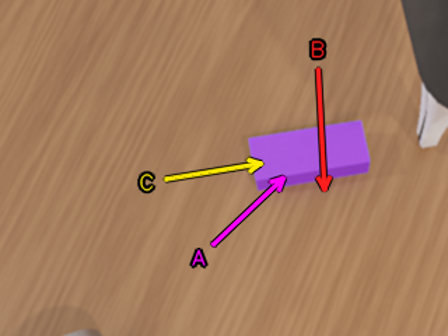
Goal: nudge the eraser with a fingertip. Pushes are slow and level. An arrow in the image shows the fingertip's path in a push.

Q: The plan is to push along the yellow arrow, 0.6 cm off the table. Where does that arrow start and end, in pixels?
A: From (166, 179) to (260, 163)

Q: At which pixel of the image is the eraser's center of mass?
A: (309, 155)

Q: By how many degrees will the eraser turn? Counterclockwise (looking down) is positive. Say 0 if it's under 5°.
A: 0
